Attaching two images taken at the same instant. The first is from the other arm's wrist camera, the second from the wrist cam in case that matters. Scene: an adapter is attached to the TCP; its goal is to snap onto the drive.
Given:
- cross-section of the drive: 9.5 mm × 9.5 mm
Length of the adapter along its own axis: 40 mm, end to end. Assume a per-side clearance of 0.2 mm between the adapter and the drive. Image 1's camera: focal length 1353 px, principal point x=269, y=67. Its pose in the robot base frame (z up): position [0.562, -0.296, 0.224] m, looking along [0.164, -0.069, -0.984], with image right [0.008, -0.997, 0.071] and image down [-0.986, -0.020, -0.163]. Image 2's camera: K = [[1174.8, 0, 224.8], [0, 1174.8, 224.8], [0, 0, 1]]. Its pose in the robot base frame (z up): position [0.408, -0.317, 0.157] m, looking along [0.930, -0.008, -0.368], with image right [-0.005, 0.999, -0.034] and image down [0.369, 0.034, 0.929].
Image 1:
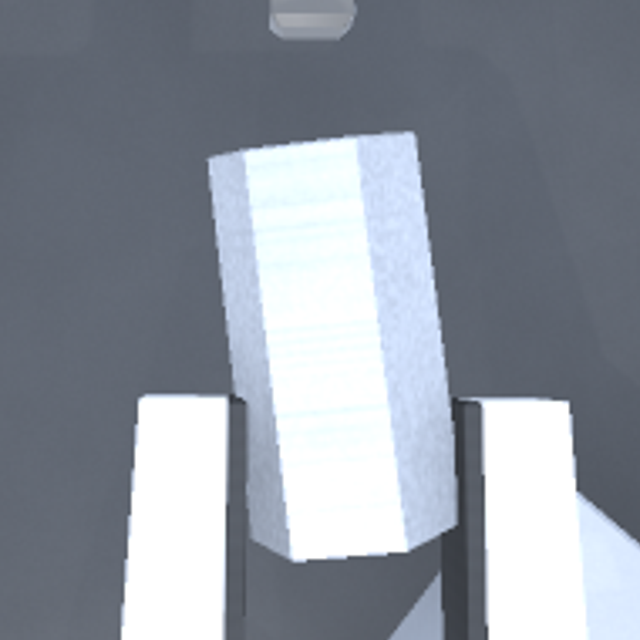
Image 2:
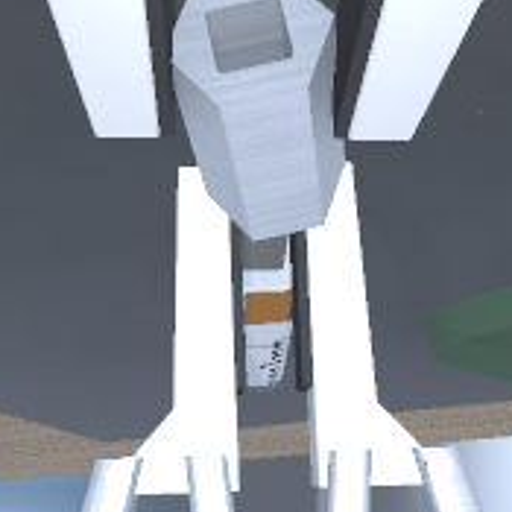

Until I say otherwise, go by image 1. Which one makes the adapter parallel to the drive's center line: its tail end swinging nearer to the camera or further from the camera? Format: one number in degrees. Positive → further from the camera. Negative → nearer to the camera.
-4
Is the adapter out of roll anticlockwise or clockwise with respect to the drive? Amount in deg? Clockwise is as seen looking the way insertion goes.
Anticlockwise, 9 degrees
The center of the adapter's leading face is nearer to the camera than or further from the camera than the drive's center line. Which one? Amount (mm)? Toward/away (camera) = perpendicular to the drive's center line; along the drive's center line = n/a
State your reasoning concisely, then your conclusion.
Image 1: leading end at x=309, y=144, drive at x=310, y=33
Image 2: leading end at x=276, y=180, drive at x=267, y=162
Let g be the gap along the axis, d the offset away from image 1's camera, and s the offset to the right in image 1
s ≈ -0.1 mm
In image 1 it looks 11.8 mm out along the axis: 0.98 g + 0.18 d = 11.8
In image 2 it looks -2.7 mm out along the axis: 0.43 g + 0.89 d - 0.15 s = -2.7
Solving: g = 13.8 mm, d = -9.7 mm
So: Nearer, 9.7 mm
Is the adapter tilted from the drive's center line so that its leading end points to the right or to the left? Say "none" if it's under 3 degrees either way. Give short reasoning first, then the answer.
Leading end at x=309, y=144
30 mm back along its center line: x=345, y=430
If it were straight, that would be at x=308, y=435
The difference has a component of 36.7 px to the right
At about 9.67 px/mm, that's 36.7 / 9.67 = 3.8 mm
Its tail end leans asin(3.8 / 30) = 7° that way, so its leading end points to the left
So: Left
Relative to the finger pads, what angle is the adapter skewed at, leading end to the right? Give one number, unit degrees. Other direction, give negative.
-8
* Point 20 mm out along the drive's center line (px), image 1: x=310, y=207
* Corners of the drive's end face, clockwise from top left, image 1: x=276, y=26, x=347, y=27, x=343, y=39, x=276, y=38
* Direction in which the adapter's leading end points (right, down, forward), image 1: [-0.12, -0.99, 0.09]
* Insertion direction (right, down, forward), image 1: [0.01, -0.99, 0.15]
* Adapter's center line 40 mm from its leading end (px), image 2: x=248, y=35
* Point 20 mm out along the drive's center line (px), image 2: x=272, y=107
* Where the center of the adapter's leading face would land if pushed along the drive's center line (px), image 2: x=272, y=214
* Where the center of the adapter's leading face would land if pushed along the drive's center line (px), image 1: x=310, y=16
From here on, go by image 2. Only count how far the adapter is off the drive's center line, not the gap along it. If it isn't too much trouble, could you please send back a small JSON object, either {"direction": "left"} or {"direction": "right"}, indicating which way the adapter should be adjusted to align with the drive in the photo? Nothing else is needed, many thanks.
{"direction": "left"}
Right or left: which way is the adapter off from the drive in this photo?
It's off to the right.
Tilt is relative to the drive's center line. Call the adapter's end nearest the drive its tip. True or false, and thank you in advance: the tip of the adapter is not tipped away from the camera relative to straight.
True
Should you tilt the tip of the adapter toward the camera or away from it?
away
